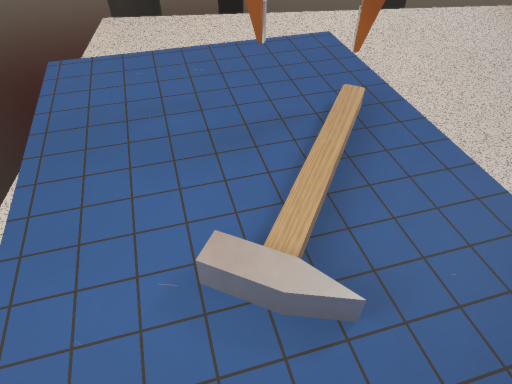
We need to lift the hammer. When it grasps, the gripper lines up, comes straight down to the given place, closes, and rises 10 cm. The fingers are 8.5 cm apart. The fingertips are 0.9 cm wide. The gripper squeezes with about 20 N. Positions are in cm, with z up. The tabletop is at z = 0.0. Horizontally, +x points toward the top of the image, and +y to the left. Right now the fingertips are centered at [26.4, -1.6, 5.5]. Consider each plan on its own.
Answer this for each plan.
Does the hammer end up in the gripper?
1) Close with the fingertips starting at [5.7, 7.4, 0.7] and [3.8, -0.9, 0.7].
Yes
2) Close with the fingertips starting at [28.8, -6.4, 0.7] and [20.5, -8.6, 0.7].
No
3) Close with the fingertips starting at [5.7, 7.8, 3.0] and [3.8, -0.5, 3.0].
No
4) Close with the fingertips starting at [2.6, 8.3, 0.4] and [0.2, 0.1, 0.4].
No
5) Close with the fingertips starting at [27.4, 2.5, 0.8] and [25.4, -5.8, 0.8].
No
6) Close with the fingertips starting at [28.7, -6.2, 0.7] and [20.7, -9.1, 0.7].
No
